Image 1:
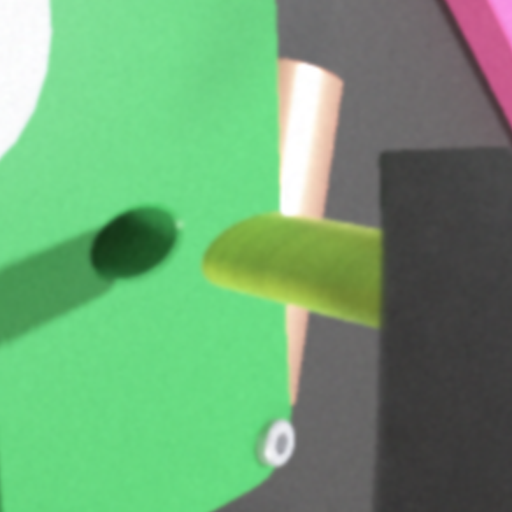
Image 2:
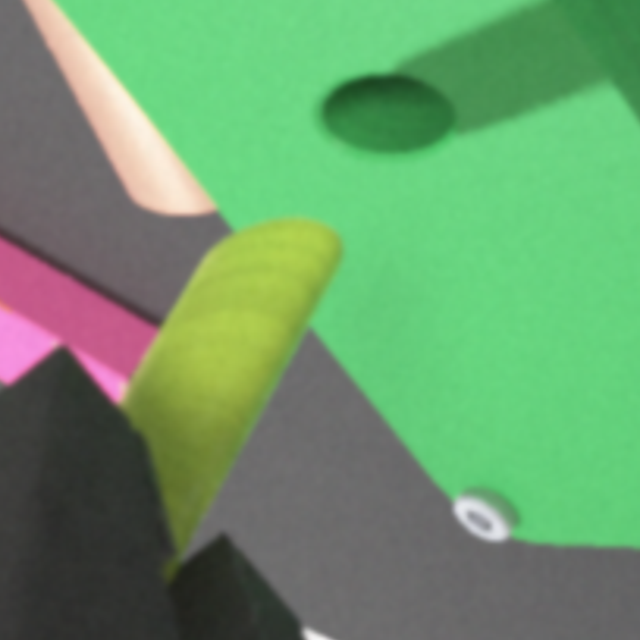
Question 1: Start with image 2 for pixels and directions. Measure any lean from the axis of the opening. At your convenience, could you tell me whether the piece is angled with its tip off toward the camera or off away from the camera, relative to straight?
Away
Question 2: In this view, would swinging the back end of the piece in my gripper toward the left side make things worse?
No
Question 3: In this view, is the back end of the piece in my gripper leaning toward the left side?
No
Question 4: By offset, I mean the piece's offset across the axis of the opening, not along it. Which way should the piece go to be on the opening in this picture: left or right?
left
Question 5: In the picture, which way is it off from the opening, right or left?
right
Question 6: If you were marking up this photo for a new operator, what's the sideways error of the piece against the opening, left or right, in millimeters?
Right, 0.7 mm
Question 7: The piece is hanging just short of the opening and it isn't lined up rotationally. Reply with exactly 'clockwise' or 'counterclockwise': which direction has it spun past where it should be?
counterclockwise
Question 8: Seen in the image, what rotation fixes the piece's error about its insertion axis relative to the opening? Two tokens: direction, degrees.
clockwise 4.6
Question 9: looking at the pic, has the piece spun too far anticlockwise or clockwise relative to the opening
anticlockwise
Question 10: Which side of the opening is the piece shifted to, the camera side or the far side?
The far side, 0.7 mm.
